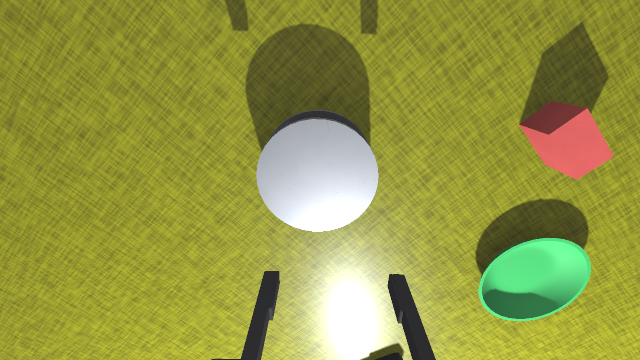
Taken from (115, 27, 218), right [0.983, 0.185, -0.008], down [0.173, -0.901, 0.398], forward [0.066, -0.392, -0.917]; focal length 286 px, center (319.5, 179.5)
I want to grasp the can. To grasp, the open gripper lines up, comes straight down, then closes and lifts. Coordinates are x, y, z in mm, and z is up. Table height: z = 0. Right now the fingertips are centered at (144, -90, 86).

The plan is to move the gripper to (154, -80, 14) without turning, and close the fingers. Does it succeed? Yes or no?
No

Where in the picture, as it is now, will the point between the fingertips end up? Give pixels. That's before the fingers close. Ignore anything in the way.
(345, 206)

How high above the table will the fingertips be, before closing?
14 mm

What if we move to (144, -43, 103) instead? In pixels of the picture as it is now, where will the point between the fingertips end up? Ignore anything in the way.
(355, 226)

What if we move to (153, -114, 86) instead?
(340, 309)

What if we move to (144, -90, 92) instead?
(334, 285)

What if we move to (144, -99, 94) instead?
(331, 299)

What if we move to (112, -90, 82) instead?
(281, 264)

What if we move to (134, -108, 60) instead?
(313, 269)

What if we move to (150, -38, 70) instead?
(362, 189)
